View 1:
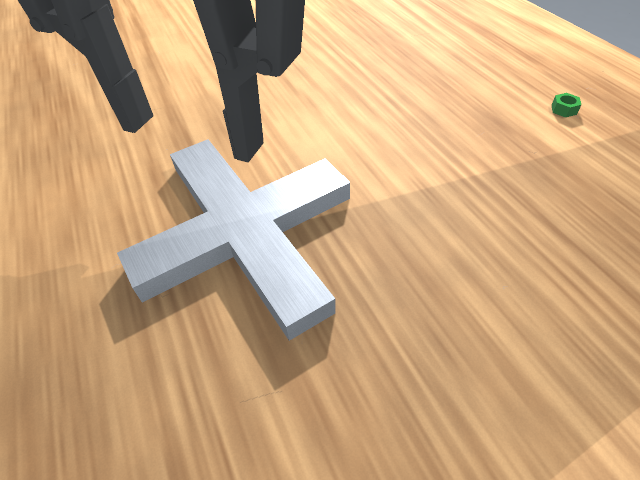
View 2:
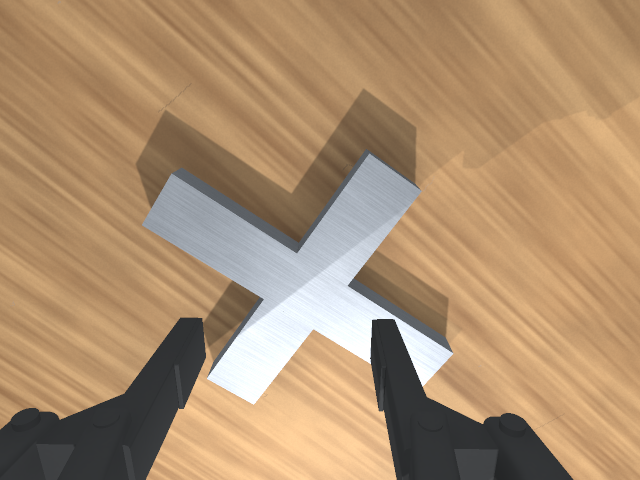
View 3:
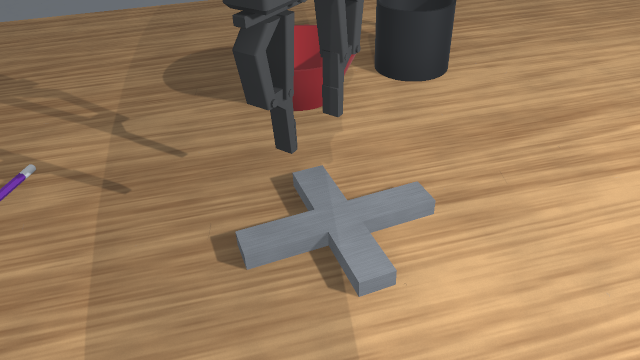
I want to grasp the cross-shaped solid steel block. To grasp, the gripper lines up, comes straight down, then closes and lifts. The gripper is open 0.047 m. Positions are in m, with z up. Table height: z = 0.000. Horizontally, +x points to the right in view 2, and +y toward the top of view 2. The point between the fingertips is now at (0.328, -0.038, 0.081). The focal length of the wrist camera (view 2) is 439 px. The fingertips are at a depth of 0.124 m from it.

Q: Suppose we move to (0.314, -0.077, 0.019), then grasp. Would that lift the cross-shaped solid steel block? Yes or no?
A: No
